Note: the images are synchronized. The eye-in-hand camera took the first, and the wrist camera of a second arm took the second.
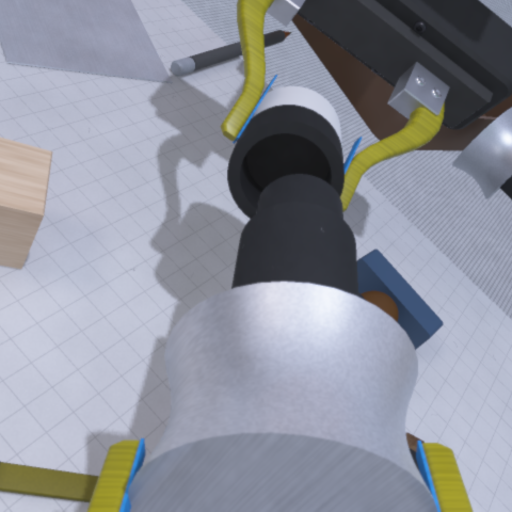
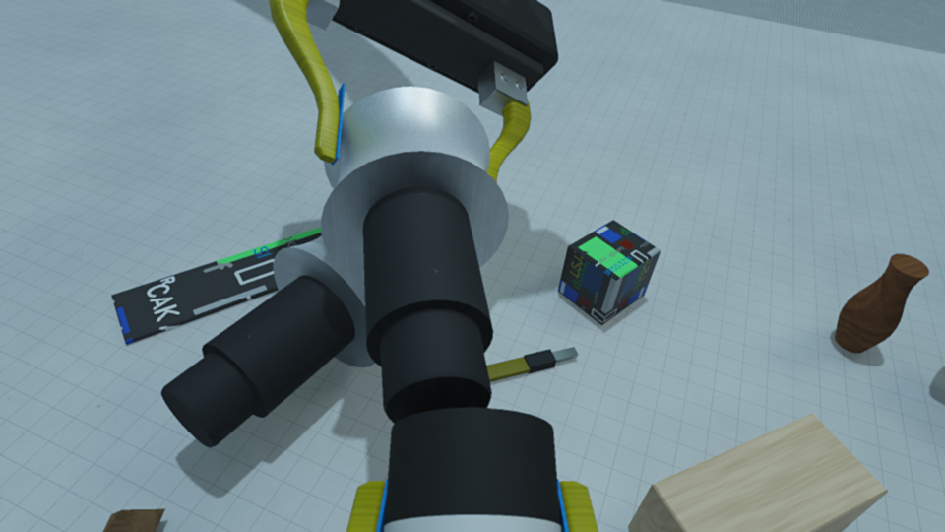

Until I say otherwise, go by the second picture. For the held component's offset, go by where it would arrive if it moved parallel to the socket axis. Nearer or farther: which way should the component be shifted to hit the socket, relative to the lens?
Nearer
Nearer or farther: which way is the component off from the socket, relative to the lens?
Farther
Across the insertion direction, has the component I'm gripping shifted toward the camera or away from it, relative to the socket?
It has shifted away from the camera.
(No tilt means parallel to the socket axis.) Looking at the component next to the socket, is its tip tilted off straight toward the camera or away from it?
Its tip is tilted off toward the camera.
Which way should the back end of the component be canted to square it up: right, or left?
It should be canted right.
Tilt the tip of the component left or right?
Left
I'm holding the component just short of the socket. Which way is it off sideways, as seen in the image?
Left.
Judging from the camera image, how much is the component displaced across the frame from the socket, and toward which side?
7.9 mm toward the left
